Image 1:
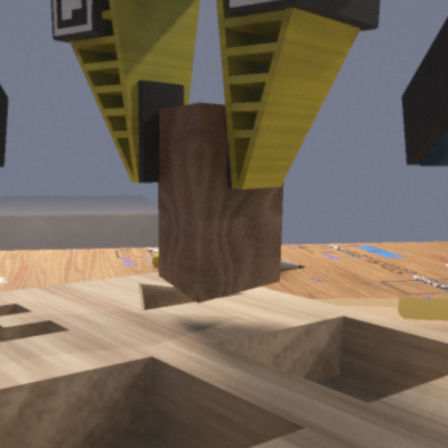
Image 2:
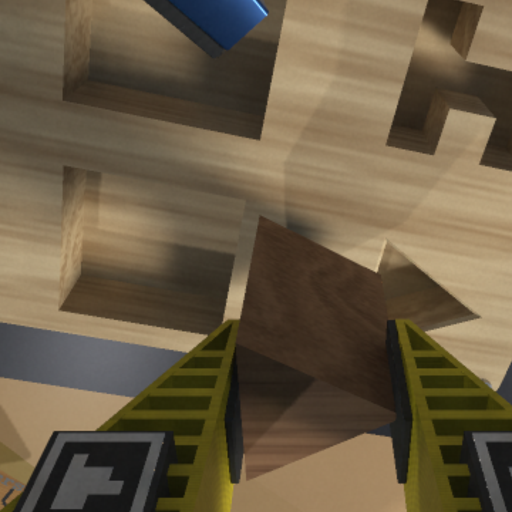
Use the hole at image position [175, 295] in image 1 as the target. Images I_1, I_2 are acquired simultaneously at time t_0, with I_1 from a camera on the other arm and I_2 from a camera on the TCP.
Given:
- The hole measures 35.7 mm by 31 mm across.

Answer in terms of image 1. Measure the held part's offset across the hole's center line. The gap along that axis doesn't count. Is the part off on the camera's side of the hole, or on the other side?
the camera's side
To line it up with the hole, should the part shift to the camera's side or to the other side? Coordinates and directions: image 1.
the other side
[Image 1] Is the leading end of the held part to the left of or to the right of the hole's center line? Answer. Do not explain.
right
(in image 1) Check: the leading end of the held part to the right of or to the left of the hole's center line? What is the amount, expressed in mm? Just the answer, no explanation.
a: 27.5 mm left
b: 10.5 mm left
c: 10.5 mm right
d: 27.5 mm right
c
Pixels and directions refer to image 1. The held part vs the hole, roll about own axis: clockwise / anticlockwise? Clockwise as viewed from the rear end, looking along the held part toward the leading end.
anticlockwise
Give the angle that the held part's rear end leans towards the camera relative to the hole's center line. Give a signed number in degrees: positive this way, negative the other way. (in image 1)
0.5
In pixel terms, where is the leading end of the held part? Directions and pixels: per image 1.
(212, 286)
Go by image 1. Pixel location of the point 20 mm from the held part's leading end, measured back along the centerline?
(213, 210)
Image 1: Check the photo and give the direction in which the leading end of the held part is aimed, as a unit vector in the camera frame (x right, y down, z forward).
[-0.01, 0.97, 0.23]
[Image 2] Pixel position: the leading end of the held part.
(302, 274)
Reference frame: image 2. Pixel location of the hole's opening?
(405, 303)
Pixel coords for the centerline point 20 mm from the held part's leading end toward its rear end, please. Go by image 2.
(299, 326)
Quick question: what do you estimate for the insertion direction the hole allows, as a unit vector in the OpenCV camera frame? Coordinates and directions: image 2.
[-0.01, -0.44, 0.90]
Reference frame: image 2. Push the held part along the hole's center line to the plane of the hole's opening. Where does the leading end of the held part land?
(302, 254)
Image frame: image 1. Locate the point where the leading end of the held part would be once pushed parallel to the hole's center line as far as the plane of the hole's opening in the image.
(212, 320)
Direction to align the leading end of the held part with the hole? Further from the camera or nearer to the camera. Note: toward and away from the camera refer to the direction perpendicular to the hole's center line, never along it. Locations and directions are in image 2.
further
